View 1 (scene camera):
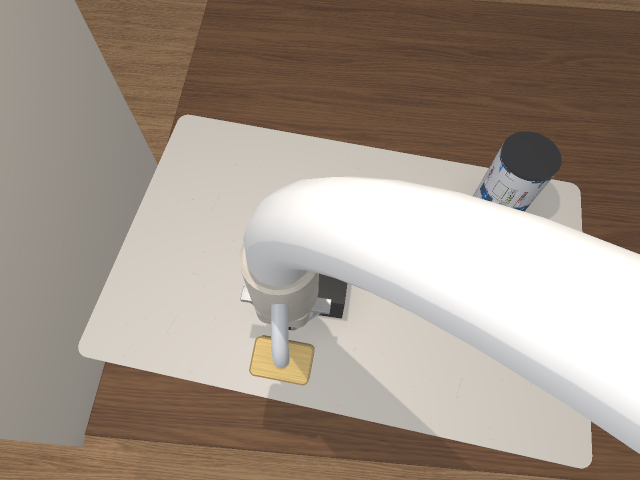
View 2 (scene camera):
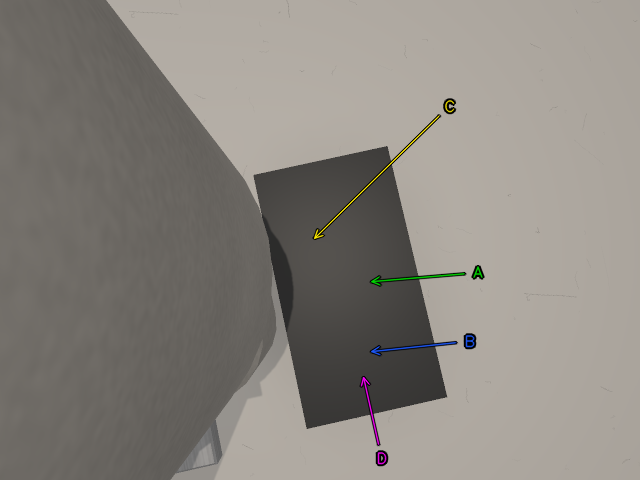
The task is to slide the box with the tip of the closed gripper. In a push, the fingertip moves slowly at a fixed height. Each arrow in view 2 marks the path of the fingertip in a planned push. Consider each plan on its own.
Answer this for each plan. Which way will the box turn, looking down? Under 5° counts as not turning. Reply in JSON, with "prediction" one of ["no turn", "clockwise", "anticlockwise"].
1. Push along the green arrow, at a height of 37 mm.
{"prediction": "no turn"}
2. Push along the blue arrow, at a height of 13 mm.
{"prediction": "clockwise"}
